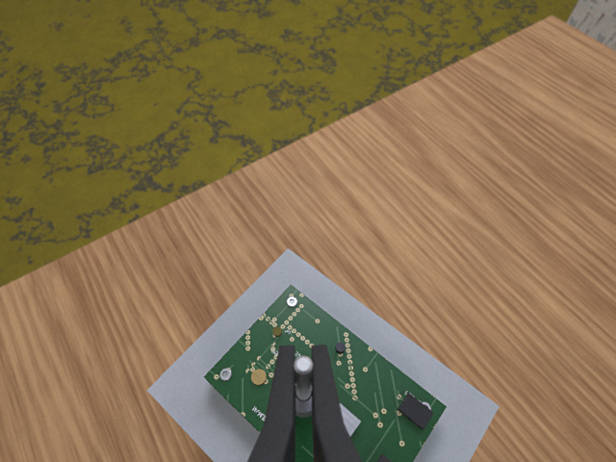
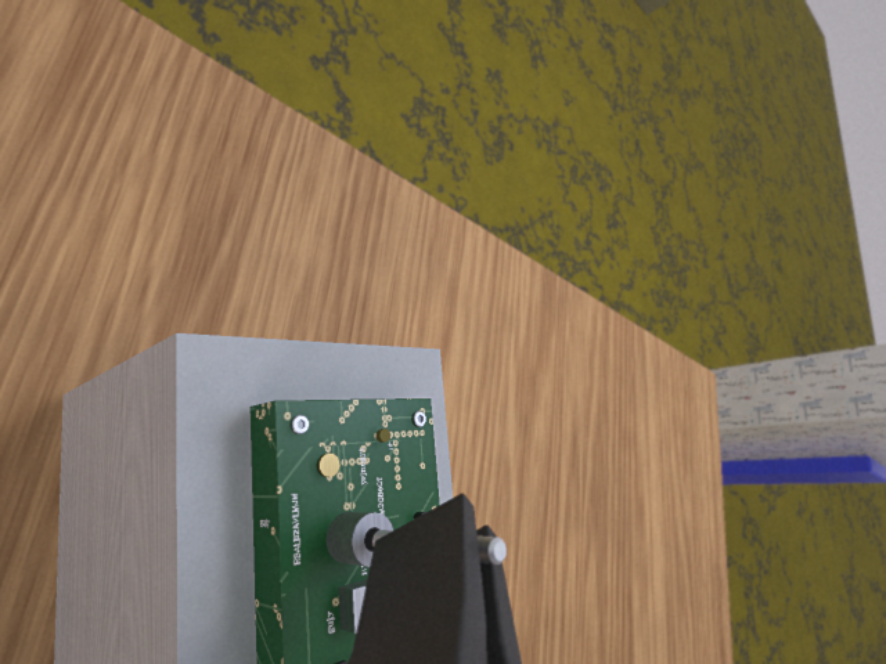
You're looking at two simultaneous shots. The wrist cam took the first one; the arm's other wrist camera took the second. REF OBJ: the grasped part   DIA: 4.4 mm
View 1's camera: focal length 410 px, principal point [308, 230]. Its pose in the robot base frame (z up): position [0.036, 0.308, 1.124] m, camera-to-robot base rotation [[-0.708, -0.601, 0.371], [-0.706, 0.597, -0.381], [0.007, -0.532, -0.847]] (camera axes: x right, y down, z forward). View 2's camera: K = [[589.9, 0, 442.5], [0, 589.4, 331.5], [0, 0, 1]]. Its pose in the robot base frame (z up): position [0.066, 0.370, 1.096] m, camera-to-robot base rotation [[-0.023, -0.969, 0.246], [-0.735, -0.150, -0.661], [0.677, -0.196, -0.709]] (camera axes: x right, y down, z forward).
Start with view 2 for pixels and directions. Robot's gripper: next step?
It's lined up and straight, so push it straight in.
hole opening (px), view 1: [303, 393]
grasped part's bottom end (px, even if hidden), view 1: [303, 392]
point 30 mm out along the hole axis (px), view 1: [303, 370]
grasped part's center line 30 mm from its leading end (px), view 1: [303, 368]
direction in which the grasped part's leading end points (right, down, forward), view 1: [-0.01, 0.53, 0.85]
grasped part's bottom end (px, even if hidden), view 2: [379, 540]
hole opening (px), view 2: [373, 539]
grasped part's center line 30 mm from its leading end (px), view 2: [481, 549]
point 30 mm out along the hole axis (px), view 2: [473, 548]
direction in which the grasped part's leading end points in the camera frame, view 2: [-0.68, 0.20, 0.71]
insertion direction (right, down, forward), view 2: [-0.68, 0.20, 0.71]
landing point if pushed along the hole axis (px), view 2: [373, 540]
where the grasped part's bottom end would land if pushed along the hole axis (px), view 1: [303, 394]
